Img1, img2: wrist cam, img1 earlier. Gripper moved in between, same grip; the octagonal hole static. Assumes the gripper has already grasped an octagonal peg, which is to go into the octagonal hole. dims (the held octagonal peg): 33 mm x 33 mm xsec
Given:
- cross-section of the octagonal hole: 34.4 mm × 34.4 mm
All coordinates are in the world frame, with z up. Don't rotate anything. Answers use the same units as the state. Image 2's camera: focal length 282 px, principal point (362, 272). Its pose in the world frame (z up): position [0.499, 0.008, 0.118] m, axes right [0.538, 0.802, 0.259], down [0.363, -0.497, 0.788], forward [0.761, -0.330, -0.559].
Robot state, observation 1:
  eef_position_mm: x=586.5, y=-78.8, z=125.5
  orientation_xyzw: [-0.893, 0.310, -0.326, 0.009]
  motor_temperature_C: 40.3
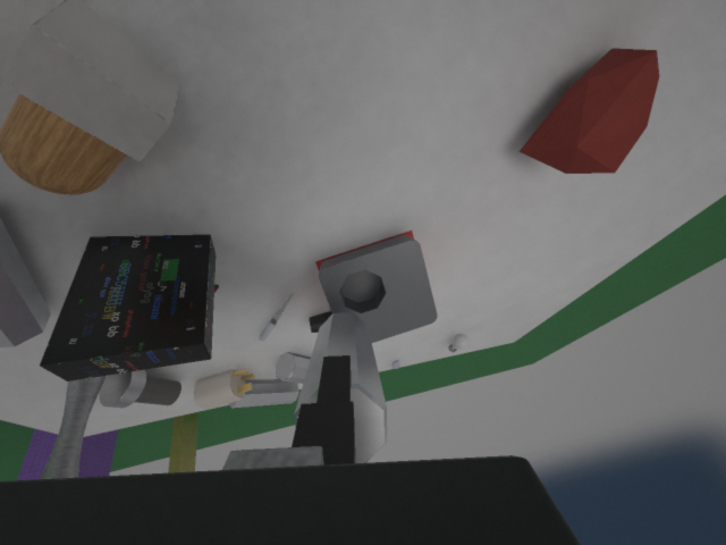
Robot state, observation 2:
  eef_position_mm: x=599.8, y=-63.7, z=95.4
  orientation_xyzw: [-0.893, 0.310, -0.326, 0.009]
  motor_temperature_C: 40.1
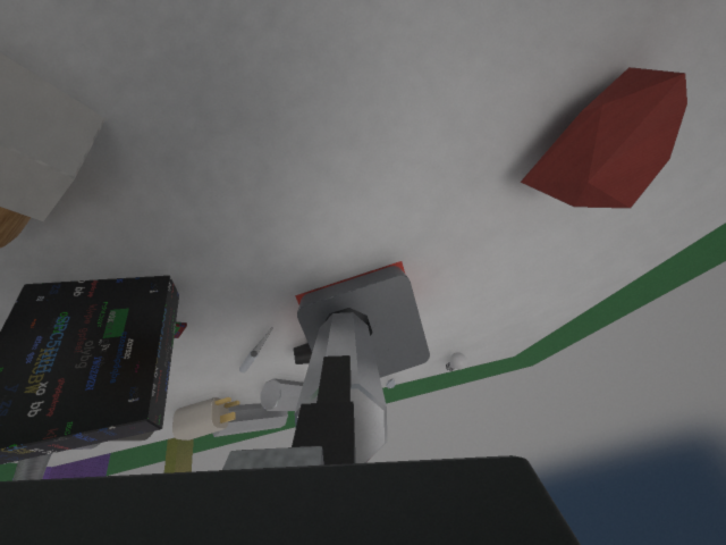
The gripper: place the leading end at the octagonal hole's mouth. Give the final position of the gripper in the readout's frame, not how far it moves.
x=603.0, y=-62.7, z=92.0
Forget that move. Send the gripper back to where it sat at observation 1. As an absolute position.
x=586.5, y=-78.8, z=125.5
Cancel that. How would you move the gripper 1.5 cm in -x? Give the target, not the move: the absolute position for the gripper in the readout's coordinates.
x=584.8, y=-63.7, z=95.4
